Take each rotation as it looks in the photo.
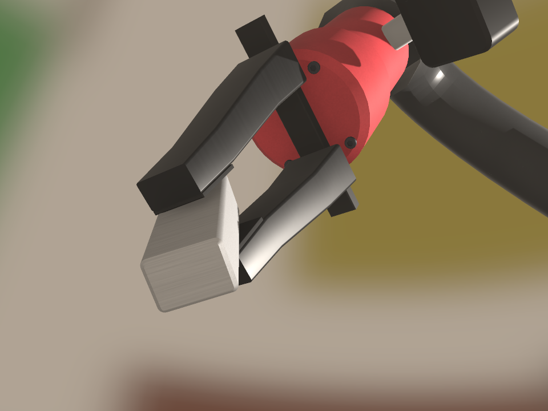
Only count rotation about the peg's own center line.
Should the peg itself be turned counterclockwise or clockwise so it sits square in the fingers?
Counterclockwise
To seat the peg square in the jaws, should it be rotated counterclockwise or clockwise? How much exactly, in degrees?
10 deg counterclockwise
